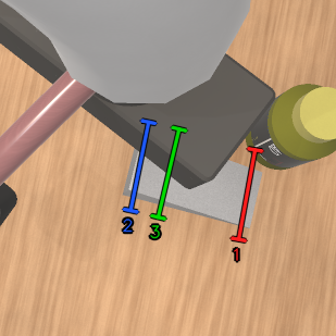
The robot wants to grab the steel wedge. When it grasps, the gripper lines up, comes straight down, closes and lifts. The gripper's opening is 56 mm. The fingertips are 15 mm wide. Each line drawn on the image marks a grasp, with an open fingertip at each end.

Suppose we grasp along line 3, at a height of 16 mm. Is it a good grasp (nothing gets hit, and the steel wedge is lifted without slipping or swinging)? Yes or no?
Yes
